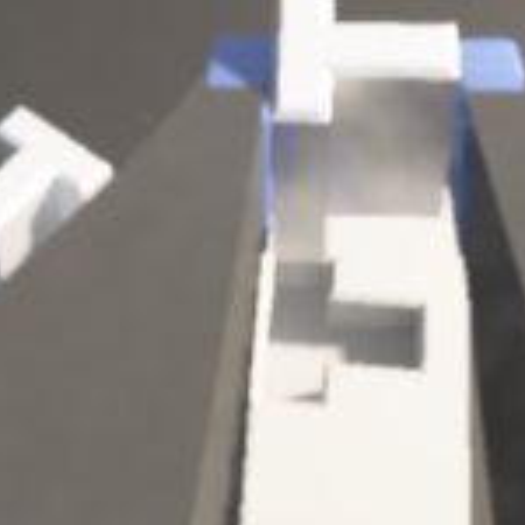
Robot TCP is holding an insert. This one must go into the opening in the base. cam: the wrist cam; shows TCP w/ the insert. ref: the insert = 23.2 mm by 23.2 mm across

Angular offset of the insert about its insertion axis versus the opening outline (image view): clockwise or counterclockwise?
counterclockwise
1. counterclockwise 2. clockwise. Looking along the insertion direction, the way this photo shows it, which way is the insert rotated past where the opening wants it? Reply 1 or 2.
1
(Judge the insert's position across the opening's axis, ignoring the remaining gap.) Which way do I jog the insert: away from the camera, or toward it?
away
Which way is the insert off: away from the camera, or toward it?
toward
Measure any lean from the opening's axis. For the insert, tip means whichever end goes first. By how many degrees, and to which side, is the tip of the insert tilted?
2° to the right
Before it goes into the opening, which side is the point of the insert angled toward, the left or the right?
It's angled toward the right.
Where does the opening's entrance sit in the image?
(343, 329)
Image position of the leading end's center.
(358, 195)
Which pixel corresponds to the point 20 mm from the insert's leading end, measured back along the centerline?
(362, 106)
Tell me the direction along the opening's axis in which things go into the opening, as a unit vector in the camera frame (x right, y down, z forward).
[-0.04, 0.70, 0.72]
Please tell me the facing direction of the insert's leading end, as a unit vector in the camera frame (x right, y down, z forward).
[0.00, 0.72, 0.70]
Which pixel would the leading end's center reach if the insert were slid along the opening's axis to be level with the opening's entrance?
(342, 354)
